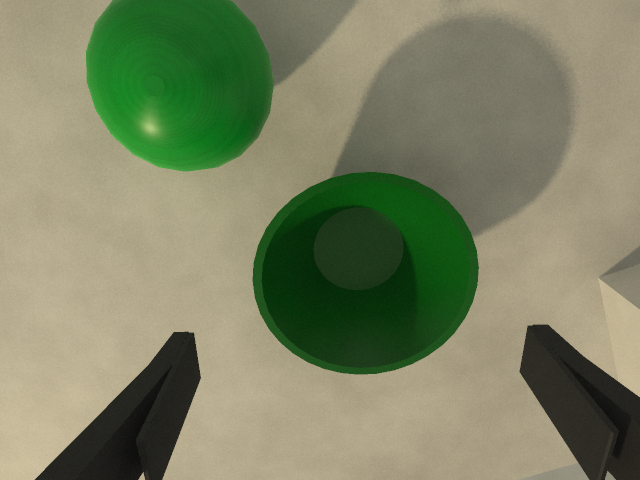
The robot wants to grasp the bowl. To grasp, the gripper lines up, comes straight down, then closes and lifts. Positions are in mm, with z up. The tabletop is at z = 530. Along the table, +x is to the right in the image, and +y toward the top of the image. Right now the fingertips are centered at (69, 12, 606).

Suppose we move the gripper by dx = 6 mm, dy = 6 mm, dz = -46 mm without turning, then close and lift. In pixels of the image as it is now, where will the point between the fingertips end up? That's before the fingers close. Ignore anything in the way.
(366, 267)

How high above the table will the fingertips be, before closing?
30 mm

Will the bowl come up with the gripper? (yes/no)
yes

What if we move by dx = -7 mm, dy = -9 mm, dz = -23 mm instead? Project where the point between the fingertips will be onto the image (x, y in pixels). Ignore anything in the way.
(334, 334)

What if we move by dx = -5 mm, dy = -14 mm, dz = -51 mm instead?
(336, 306)

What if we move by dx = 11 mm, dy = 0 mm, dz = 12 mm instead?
(403, 378)

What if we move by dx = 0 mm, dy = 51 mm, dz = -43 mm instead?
(354, 156)
